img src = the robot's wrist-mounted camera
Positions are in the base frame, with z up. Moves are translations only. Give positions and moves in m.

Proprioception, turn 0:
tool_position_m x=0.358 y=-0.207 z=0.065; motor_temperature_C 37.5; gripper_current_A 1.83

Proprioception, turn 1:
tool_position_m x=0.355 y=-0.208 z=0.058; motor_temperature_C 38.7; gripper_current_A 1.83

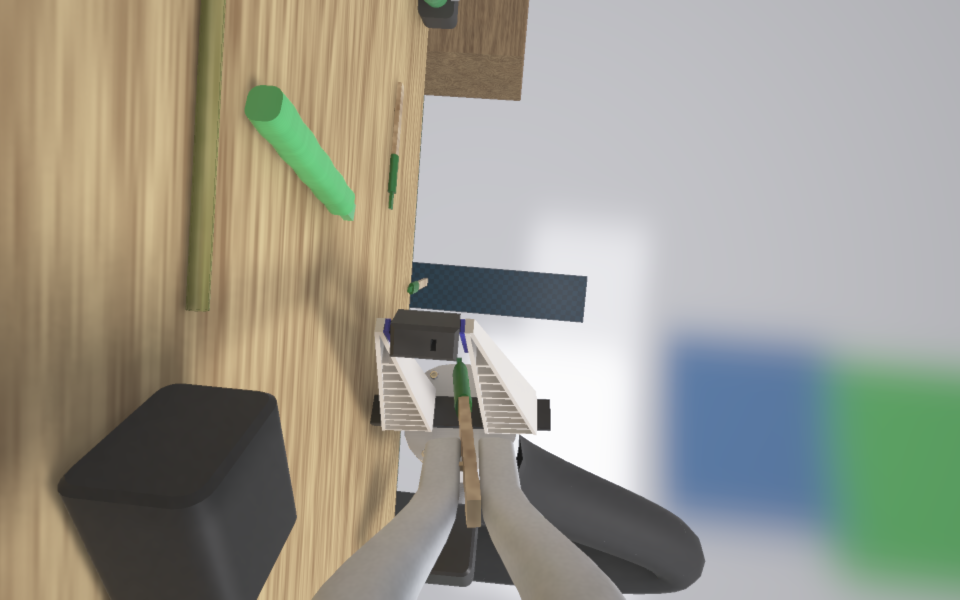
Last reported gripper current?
1.83 A
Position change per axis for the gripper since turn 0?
x=-0.003 y=-0.001 z=-0.007
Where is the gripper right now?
x=0.355 y=-0.208 z=0.058
